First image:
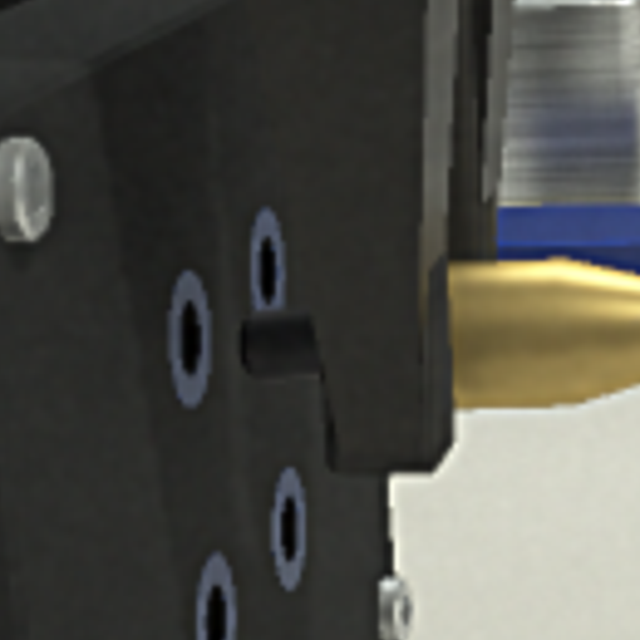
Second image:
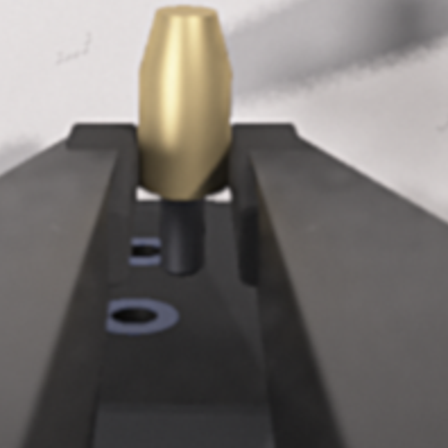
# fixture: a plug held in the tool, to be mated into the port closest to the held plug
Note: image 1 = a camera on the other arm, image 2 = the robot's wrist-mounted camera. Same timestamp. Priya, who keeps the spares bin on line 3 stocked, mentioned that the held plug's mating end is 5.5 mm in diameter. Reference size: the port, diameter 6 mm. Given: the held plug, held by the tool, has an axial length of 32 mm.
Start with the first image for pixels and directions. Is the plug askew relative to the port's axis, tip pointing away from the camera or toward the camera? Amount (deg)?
away, 1 degree
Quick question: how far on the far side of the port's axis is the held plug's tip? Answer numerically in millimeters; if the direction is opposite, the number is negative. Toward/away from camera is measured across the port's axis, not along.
-5.8
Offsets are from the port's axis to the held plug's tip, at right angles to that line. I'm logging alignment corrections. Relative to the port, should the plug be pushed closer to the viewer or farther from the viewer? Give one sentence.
It should be pushed farther from the viewer.
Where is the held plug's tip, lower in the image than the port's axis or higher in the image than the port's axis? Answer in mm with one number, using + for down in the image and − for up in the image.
0.6
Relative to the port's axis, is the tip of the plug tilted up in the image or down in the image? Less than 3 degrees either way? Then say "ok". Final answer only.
ok
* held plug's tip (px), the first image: x=246, y=345
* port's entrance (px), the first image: x=189, y=339
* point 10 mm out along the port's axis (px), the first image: x=312, y=337
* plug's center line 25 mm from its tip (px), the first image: x=571, y=332
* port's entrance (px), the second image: x=134, y=315
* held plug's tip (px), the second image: x=181, y=270
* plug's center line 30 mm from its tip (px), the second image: x=186, y=26
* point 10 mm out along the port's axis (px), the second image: x=134, y=238
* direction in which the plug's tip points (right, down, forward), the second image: [-0.02, 0.95, 0.31]
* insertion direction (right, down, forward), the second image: [-0.01, 0.96, 0.28]
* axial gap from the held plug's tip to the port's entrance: 6.3 mm
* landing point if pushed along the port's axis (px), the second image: x=181, y=319
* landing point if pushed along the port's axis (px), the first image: x=167, y=346
